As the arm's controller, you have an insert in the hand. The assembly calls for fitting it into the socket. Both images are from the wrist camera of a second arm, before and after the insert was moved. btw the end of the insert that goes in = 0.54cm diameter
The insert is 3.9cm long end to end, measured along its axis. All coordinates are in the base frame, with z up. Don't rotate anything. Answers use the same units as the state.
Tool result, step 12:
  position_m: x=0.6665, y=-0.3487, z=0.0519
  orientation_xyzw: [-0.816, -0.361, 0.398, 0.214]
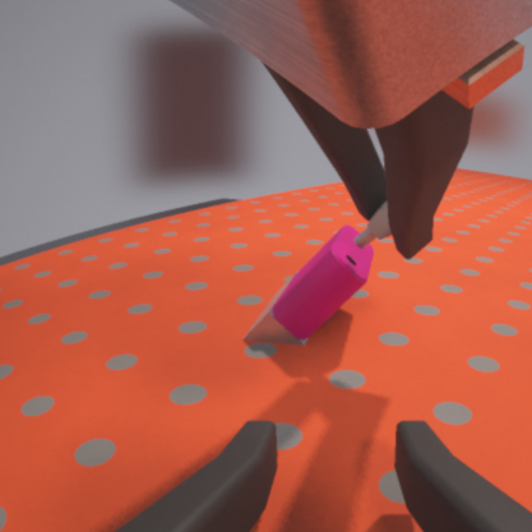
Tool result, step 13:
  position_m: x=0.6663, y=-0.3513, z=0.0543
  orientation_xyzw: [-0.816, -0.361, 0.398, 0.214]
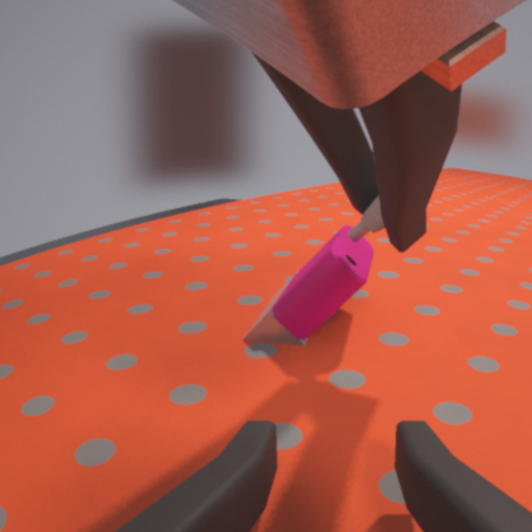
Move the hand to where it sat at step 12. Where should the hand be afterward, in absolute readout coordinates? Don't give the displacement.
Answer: x=0.6665, y=-0.3487, z=0.0519
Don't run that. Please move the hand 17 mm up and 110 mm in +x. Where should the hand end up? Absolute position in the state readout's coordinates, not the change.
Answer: x=0.7763, y=-0.3513, z=0.0713
